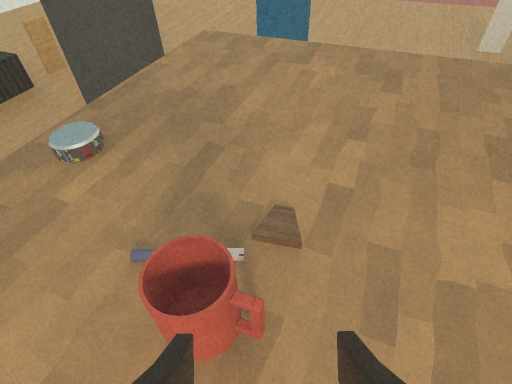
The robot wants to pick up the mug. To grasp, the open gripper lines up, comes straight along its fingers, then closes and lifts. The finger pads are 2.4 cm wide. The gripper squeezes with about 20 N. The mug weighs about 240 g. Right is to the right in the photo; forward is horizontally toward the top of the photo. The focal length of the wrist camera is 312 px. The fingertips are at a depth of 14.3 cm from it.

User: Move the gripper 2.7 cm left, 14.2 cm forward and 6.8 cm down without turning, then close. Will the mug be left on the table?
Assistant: Yes

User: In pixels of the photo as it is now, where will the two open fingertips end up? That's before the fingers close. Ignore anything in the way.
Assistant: (199, 220) and (269, 219)

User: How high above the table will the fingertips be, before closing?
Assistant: 11.1 cm

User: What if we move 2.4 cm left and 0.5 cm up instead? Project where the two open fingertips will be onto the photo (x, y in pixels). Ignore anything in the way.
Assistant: (138, 356) and (284, 354)

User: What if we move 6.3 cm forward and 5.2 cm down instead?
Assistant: (218, 288) and (309, 287)

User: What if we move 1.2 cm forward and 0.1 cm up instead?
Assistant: (196, 331) and (333, 329)

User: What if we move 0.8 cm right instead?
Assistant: (210, 359) and (354, 357)
